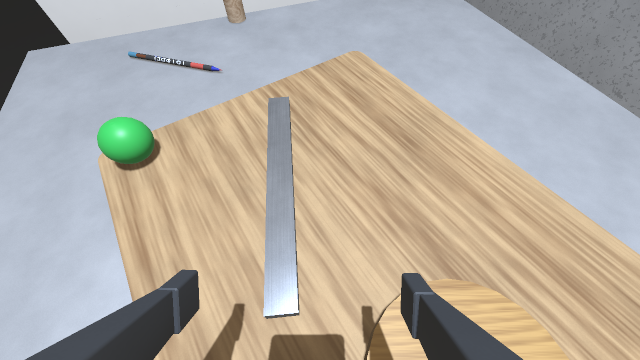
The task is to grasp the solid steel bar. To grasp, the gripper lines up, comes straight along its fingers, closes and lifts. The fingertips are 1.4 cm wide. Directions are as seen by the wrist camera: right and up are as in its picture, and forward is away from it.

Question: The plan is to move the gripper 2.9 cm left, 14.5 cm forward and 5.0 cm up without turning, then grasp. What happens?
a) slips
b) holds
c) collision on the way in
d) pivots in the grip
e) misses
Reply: b
